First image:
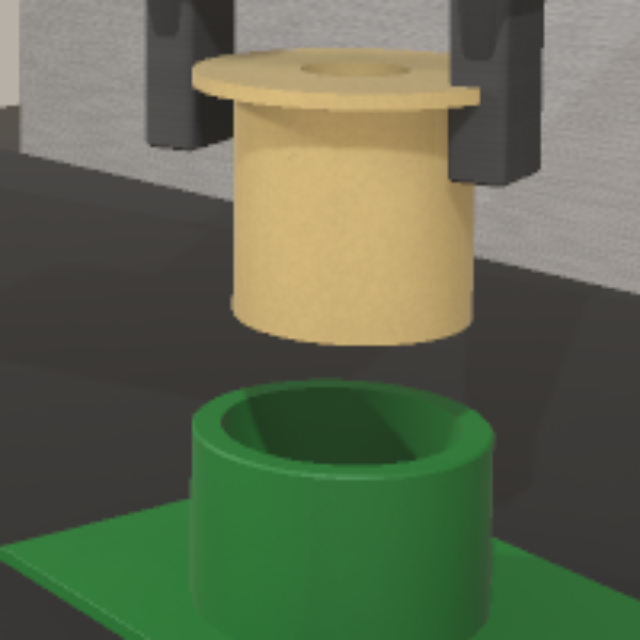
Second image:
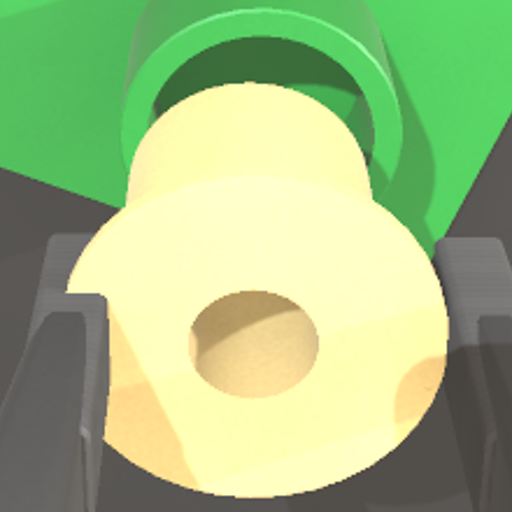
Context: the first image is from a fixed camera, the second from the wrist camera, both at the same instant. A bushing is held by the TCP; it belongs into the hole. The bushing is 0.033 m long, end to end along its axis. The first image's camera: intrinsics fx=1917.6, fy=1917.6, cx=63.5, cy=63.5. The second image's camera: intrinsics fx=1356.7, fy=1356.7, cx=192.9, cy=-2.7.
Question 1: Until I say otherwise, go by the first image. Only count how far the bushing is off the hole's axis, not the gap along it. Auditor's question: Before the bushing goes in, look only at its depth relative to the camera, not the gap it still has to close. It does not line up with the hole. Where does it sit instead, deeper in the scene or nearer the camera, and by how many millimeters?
Nearer the camera, 2.0 mm
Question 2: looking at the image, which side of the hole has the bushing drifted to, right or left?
right
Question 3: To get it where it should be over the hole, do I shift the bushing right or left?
left
